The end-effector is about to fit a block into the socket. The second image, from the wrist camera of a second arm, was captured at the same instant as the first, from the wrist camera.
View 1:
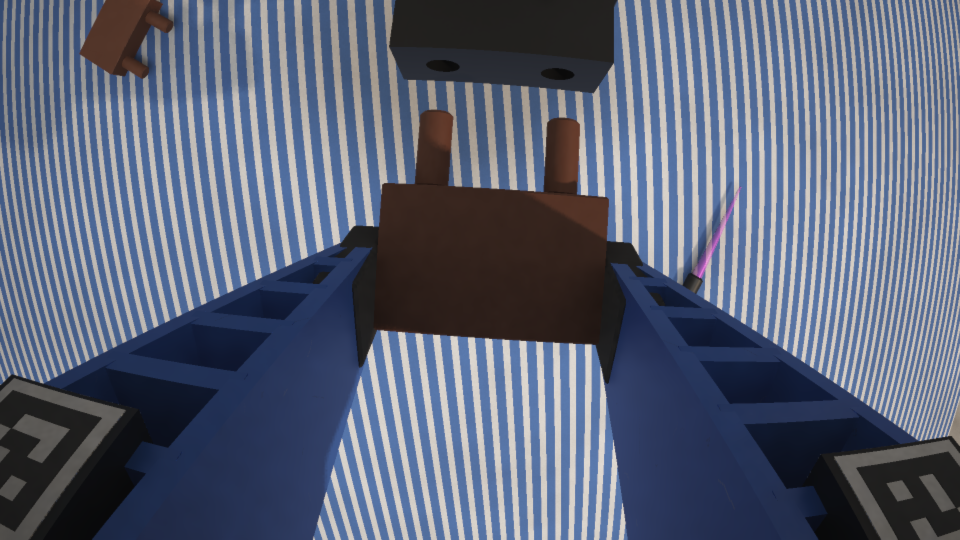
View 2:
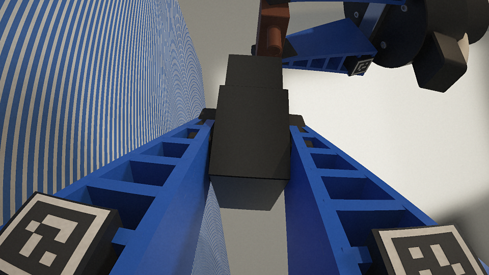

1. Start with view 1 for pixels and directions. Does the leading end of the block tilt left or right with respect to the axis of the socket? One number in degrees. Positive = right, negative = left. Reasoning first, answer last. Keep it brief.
Leading end at [500, 116]
30 mm back along its center line: [490, 275]
If it were straight, that would be at [489, 275]
The difference has a component of 1.0 px right
At about 5.44 px/mm, that's 1.0 / 5.44 = 0.2 mm
Its tail end leans asin(0.2 / 30) = 0° that way
Answer: 0

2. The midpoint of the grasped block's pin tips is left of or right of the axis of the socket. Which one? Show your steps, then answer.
Leading end at [500, 116], socket at [500, 69]
Gap along the axis ≈ 12.7 mm
Pushed straight in, it lands at [504, 55]
Its miss has a component of 3.2 px right
Scale that way ≈ 4.99 px/mm
Offset = 3.2 / 4.99 = 0.6 mm
Answer: Right

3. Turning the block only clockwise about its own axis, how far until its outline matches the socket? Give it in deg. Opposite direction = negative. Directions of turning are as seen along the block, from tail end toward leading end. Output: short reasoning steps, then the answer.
Across its leading end, its midline runs from [421, 112] to [579, 122]
Matched to the socket, that would run from [420, 112] to [579, 122]
So it's rolled about 1° counterclockwise
Answer: 1

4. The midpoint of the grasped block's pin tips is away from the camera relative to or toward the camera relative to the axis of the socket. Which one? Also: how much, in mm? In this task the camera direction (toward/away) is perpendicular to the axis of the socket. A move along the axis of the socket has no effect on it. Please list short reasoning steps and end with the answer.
View 1: leading end at [500, 116], socket at [500, 69]
View 2: leading end at [270, 69], socket at [252, 90]
Let g be the gap along the axis, d the offset away from view 1's camera, and s the offset to the right in view 1
s ≈ 0.6 mm
In view 1 it looks 9.0 mm out along the axis: 0.93 g + 0.36 d = 9.0
In view 2 it looks 8.0 mm across the axis (right is positive): -1.0 d + 0.03 s = 8.0
Solving: g = 12.8 mm, d = -8.0 mm
Answer: Toward, 8.0 mm

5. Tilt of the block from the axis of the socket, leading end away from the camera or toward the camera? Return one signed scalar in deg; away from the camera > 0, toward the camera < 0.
0
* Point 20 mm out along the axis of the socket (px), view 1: [493, 161]
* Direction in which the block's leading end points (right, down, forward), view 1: [0.06, -1.00, -0.03]
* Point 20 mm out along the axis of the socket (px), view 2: [254, 57]
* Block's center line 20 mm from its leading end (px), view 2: [270, 40]
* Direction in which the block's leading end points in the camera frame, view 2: [-0.05, 0.90, -0.44]
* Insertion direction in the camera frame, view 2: [-0.06, 0.89, -0.45]
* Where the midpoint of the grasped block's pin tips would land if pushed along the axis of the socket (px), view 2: [270, 91]
